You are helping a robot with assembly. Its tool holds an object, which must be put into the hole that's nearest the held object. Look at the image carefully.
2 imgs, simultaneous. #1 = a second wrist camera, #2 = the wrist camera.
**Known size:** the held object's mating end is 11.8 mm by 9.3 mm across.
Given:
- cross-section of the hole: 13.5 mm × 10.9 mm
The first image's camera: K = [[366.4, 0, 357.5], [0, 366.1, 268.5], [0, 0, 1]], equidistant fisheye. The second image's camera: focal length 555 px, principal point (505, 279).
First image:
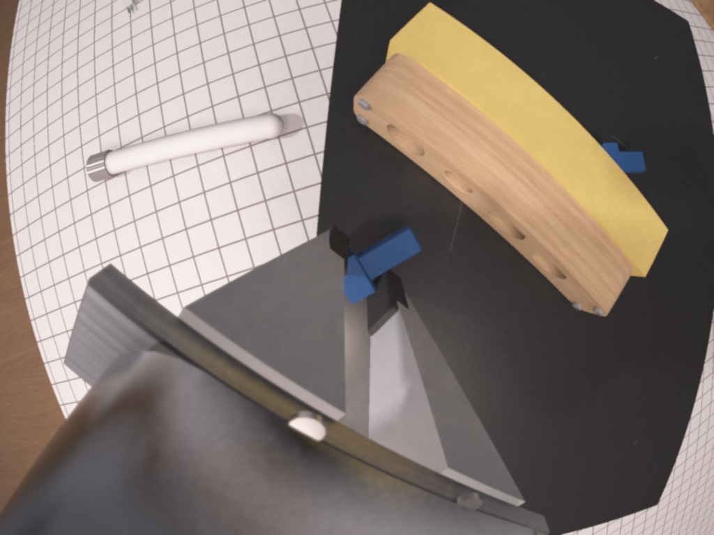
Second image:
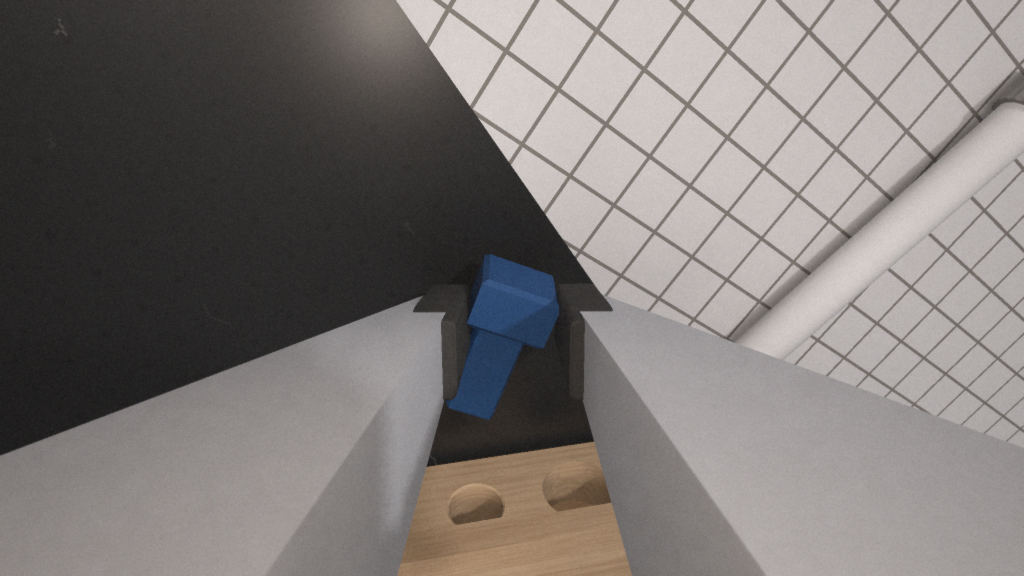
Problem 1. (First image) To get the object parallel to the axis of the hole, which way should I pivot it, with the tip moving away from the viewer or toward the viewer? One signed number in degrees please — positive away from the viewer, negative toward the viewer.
-3

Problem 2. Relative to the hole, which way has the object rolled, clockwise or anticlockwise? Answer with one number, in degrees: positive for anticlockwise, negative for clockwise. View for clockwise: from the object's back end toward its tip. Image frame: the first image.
-12

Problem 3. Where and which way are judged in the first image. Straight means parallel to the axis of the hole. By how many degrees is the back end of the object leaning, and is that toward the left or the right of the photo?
21°, toward the left.

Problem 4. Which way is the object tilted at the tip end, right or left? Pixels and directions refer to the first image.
Right

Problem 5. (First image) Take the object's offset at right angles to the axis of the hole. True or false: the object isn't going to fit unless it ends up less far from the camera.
True

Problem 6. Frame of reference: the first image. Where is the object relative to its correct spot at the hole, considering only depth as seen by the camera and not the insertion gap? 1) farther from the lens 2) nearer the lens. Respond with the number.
1
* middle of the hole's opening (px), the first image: (457, 182)
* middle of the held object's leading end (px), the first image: (414, 237)
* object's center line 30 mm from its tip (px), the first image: (349, 275)
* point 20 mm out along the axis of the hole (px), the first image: (428, 220)
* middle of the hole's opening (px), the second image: (475, 505)
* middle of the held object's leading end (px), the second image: (468, 407)
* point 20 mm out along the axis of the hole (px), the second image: (472, 444)
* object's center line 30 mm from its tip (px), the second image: (514, 296)
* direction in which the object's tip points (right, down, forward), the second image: [-0.35, 0.87, 0.35]
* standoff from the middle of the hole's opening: 28.1 mm
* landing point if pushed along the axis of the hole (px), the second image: (473, 495)
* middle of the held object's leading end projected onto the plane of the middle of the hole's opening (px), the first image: (455, 184)

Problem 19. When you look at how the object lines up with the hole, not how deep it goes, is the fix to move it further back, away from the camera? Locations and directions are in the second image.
No
